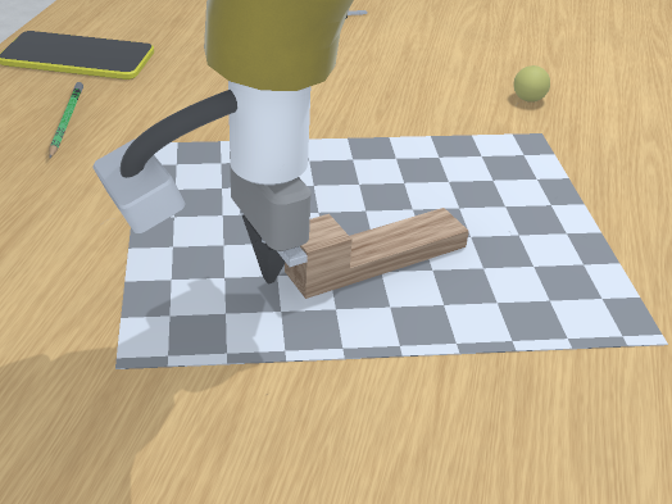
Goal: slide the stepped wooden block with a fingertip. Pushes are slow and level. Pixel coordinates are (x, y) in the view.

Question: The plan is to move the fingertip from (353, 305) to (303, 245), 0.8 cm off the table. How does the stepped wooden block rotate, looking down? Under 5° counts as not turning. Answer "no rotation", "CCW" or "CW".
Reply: CW
